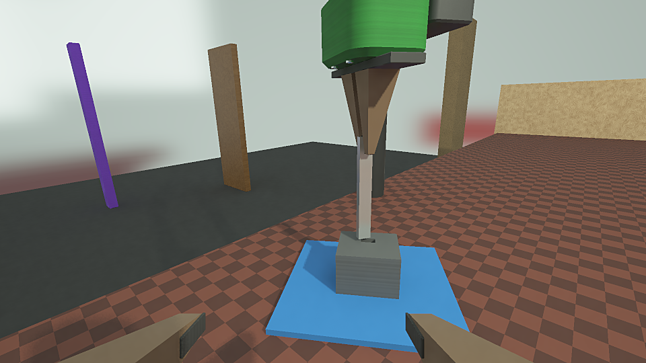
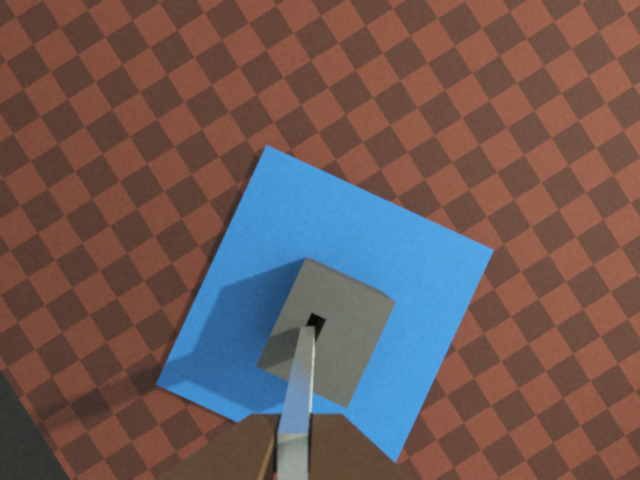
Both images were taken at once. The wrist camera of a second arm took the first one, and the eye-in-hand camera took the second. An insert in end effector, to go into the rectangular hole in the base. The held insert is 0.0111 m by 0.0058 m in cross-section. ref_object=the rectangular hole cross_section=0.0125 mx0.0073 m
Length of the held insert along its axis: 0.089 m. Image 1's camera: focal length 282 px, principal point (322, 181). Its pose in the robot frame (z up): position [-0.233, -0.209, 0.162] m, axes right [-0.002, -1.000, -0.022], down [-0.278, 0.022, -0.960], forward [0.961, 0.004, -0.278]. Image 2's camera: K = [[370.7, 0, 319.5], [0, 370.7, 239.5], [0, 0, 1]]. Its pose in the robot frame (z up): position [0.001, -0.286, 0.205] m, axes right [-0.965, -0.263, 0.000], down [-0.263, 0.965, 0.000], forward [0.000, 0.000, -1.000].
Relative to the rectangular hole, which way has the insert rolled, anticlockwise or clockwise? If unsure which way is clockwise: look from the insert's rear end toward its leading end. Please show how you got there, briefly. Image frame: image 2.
Across its leading end, its midline runs from (301, 339) to (314, 339)
Matched to the rectangular hole, that would run from (301, 336) to (313, 341)
So it's rolled about 25° anticlockwise
=> Anticlockwise

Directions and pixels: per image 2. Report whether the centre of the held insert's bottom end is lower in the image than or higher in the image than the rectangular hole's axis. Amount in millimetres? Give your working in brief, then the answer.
Leading end at (307, 339), rectangular hole at (313, 328)
Gap along the axis ≈ 2.8 mm
Pushed straight in, it lands at (307, 337)
Its miss has a component of 8.7 px toward the bottom of the picture
Scale that way ≈ 2.27 px/mm
Offset = 8.7 / 2.27 = 3.8 mm
=> Lower, 3.8 mm
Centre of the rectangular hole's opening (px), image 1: (368, 240)
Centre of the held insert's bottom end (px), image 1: (363, 237)
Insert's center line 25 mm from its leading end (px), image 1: (363, 210)
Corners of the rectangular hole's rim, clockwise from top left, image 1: (361, 238), (375, 238), (375, 242), (360, 241)
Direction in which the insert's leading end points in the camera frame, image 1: [0.02, 0.96, 0.28]
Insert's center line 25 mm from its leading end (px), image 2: (305, 357)
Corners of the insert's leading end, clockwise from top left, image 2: (301, 326), (314, 326), (314, 351), (301, 351)
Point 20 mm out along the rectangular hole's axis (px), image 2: (312, 341)
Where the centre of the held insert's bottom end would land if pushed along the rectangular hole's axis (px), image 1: (363, 239)
